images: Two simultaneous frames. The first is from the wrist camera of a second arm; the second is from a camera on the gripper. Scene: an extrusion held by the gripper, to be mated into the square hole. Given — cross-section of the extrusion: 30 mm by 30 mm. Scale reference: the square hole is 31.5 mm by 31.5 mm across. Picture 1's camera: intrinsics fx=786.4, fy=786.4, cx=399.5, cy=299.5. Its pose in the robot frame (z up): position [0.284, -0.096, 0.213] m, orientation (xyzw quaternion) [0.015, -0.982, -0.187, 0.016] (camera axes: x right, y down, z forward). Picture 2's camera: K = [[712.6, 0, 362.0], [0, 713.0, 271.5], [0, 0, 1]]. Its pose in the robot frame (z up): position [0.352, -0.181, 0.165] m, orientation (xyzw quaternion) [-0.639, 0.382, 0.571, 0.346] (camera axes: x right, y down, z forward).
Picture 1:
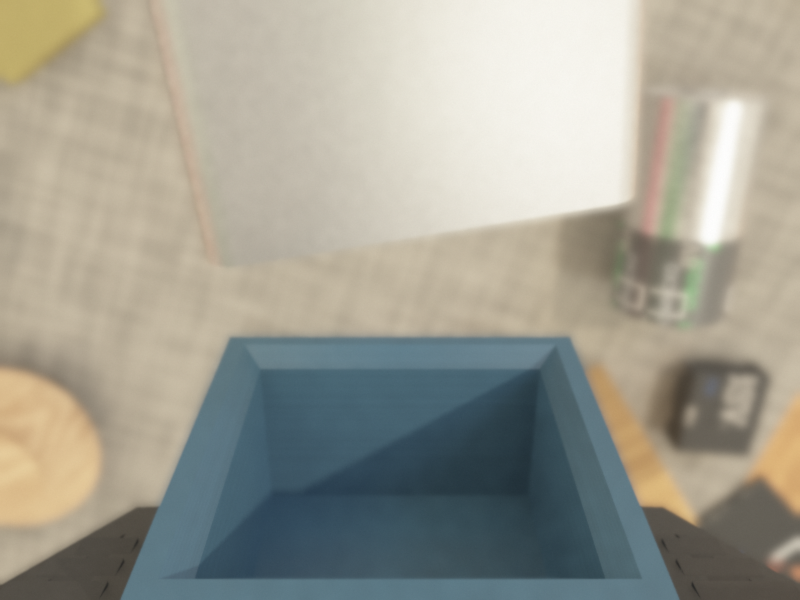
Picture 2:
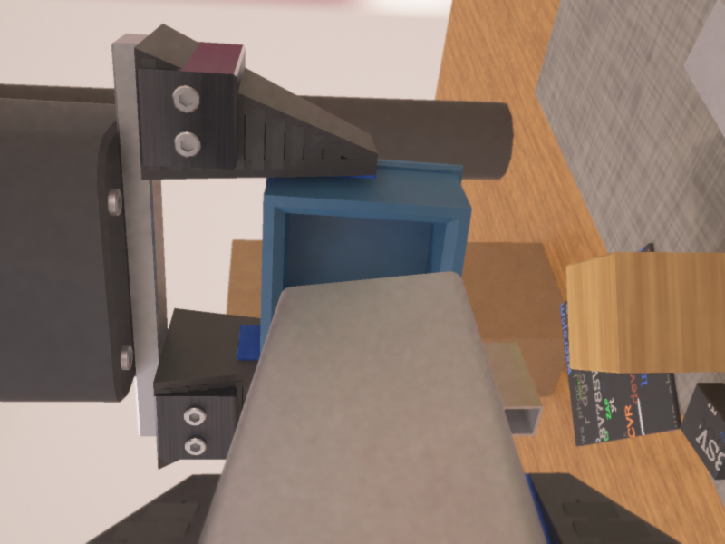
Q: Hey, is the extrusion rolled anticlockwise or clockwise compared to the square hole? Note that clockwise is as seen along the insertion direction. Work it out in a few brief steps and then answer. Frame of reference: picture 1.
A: Across its tip, its midline runs from (209, 193) to (565, 139)
Matched to the square hole, that would run from (213, 181) to (575, 149)
So it's rolled about 11° anticlockwise
Final answer: anticlockwise
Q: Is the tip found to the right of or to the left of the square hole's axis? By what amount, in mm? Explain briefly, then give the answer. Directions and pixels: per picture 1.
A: Tip at (392, 165), square hole at (399, 436)
Gap along the axis ≈ 25.3 mm
Pushed straight in, it lands at (393, 421)
Its miss has a component of 6.2 px to the left
Scale that way ≈ 10.53 px/mm
Offset = 6.2 / 10.53 = 0.6 mm
Final answer: 0.6 mm left
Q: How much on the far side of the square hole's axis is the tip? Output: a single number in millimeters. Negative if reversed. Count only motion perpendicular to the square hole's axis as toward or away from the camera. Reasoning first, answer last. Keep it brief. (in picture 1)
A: Picture 1: tip at (392, 165), square hole at (399, 436)
Picture 2: tip at (378, 361), square hole at (360, 294)
Let g be the gap along the axis, d the offset away from picture 1's camera, and s the offset to the right in picture 1
s ≈ -0.6 mm
In picture 1 it looks 22.0 mm out along the axis: 0.81 g + 0.58 d = 22.0
In picture 2 it looks 2.5 mm across the axis (right is positive): 0.99 d - 0.12 s = 2.5
Solving: g = 25.4 mm, d = 2.5 mm
Final answer: 2.5
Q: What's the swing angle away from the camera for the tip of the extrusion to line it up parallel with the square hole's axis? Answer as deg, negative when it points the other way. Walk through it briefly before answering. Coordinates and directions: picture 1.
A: If it were straight, the extrusion would be seen about 74° from end-on
It's seen about 71° from end-on
Its tail end leans 74 - 71 = 3° nearer to the camera, so its tip points further from the camera
Final answer: -3
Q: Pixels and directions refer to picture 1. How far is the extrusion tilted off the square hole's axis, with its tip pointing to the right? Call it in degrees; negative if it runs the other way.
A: 5
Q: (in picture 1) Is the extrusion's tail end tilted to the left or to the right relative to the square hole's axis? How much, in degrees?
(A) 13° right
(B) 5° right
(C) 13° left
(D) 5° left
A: D
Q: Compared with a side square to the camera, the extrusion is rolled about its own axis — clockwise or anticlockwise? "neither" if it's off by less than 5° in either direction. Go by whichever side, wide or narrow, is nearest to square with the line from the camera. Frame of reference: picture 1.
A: anticlockwise
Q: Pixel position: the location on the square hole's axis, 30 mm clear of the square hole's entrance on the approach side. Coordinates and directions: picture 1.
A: (399, 114)
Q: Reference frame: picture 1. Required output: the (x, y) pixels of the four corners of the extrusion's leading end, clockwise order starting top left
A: (212, 141), (510, 98), (647, 199), (204, 272)
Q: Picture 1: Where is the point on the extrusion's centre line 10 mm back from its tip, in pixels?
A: (380, 40)
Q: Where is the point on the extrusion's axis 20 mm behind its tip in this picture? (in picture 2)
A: (379, 426)
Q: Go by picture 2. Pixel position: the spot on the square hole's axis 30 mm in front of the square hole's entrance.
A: (364, 379)
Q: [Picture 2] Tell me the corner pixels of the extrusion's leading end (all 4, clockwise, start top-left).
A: (277, 288), (462, 270), (472, 430), (303, 444)
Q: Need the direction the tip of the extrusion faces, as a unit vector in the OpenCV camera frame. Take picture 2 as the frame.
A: [0.02, -0.35, 0.94]
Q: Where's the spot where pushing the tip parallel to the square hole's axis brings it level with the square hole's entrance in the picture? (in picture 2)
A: (372, 292)
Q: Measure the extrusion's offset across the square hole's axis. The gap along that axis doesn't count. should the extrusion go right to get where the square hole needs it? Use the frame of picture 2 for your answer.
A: no
